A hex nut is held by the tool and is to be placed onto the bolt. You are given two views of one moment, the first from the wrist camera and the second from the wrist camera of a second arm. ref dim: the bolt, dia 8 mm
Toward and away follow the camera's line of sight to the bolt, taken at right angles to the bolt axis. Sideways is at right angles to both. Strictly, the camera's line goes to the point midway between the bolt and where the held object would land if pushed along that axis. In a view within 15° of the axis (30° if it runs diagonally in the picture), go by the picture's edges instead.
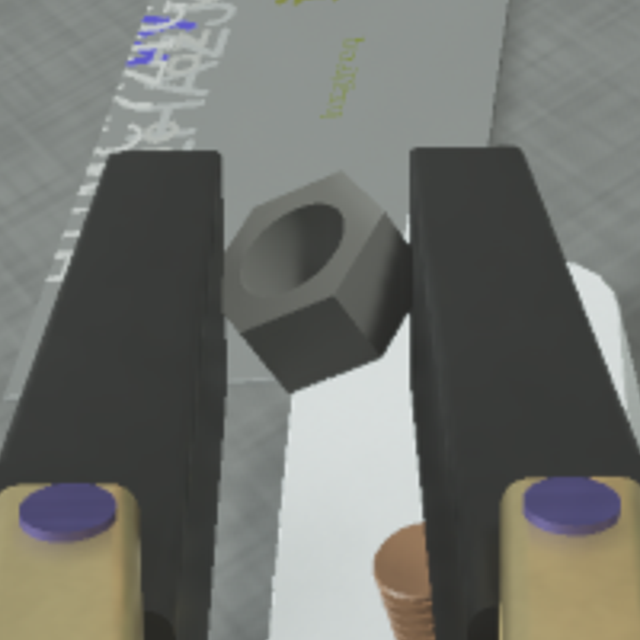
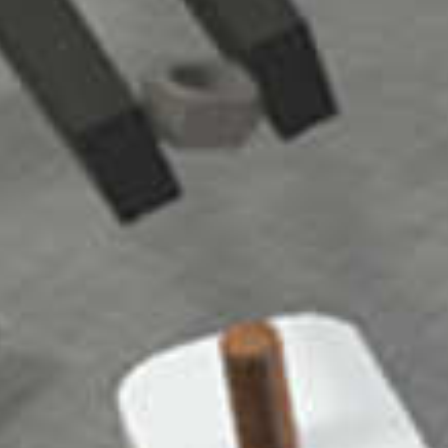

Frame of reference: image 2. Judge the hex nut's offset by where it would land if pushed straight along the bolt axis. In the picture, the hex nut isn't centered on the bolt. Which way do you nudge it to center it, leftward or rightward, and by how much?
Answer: Rightward, 1.7 mm

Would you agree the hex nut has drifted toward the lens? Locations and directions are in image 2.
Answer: No

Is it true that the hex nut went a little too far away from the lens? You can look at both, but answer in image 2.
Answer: Yes

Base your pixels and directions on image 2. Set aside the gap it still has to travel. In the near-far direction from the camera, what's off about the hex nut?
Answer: It's too far from the camera.

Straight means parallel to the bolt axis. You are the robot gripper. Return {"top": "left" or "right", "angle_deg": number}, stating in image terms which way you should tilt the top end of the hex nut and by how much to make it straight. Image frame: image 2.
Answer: {"top": "left", "angle_deg": 16}

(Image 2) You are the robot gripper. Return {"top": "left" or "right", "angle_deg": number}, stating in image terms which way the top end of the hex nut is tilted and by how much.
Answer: {"top": "right", "angle_deg": 16}

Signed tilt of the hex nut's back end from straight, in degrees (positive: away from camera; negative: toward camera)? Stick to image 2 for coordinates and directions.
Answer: +4°

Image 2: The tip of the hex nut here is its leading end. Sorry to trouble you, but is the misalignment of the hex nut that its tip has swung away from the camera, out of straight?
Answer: No
